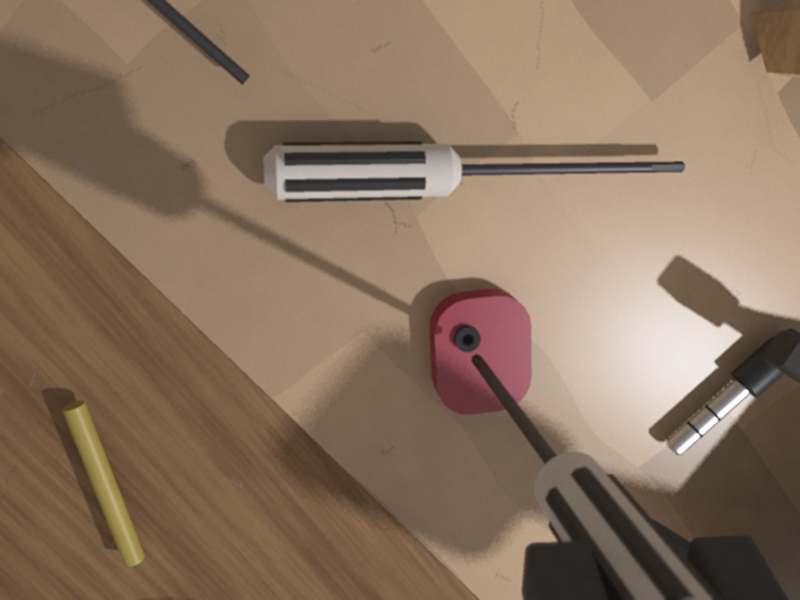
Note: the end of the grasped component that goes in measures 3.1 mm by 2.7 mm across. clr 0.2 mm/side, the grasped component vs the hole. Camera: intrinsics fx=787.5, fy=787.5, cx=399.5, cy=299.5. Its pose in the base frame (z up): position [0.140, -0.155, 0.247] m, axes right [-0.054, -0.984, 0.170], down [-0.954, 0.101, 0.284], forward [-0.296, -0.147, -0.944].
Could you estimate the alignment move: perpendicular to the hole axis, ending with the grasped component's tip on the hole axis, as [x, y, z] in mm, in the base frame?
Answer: [2.1, -0.2, 0.0]

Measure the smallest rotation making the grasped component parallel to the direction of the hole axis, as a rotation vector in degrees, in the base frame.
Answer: [0, 0, 0]

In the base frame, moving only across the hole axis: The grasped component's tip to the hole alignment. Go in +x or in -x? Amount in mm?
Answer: +x, 2.1 mm

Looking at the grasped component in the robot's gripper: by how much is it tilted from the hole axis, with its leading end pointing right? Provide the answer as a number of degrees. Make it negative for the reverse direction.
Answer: 0

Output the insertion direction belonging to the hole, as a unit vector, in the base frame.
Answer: [0.00, 0.00, -1.00]

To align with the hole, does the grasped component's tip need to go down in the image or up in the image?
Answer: Up

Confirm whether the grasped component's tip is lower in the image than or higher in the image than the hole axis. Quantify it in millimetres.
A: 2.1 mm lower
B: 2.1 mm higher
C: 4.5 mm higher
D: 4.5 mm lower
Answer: A

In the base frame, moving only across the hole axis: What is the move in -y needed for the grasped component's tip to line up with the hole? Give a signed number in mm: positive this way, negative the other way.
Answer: 0.2
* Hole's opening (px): (468, 340)
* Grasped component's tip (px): (476, 358)
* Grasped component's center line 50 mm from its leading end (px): (538, 442)
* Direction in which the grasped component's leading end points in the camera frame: [-0.17, -0.28, 0.94]
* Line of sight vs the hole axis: 24°
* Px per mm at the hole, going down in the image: 3.4
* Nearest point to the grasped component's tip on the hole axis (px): (476, 351)
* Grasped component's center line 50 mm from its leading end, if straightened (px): (538, 442)
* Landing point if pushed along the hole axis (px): (467, 347)
